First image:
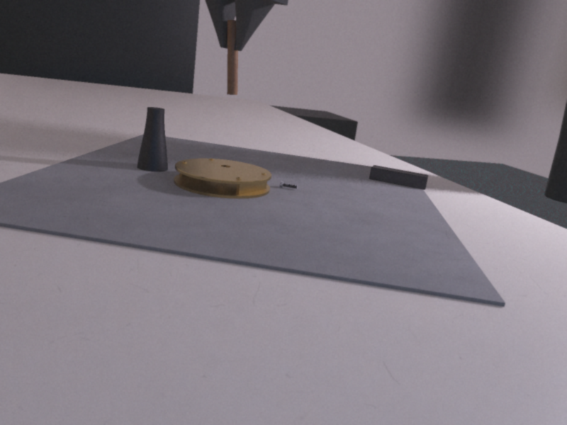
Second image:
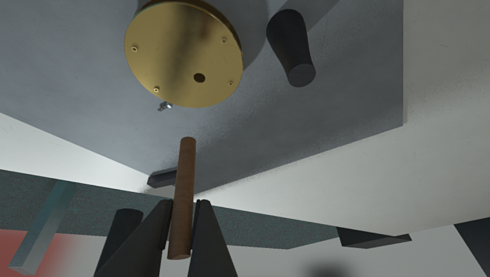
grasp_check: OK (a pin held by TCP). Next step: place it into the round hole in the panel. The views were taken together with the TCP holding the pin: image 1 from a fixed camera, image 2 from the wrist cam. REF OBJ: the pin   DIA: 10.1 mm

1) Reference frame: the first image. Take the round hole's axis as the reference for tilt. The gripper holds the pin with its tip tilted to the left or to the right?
The tip is tilted to the right.

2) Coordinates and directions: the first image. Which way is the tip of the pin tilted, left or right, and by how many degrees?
Right, 5 degrees

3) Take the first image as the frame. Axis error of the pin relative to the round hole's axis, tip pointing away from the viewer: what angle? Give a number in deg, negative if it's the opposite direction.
-1

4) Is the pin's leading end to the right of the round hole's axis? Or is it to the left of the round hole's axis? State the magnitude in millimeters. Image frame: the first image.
0 mm
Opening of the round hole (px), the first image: [225, 166]
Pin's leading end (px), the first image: [232, 94]
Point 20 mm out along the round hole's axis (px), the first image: [227, 146]
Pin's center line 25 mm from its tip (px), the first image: [232, 67]
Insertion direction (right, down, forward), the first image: [-0.13, 0.95, 0.28]
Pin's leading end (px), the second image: [188, 141]
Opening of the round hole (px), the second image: [199, 78]
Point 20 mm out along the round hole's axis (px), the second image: [197, 92]
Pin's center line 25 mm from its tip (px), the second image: [185, 174]
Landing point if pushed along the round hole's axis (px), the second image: [199, 77]
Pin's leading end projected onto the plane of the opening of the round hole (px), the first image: [225, 166]
